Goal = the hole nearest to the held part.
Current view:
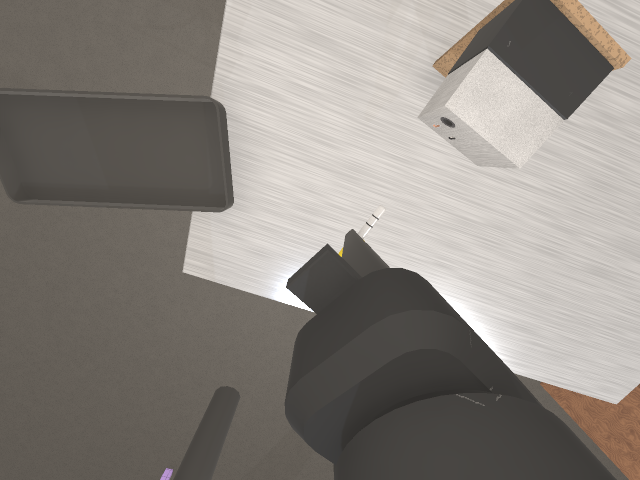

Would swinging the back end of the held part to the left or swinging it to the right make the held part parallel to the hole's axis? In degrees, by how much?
0°
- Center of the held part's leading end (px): x=383, y=206
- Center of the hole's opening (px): x=447, y=122
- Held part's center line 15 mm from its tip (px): x=371, y=222
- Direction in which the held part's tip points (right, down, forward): [0.56, -0.78, -0.30]
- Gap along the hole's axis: 68 mm
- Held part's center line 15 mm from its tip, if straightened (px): x=371, y=222
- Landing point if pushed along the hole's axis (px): x=447, y=122
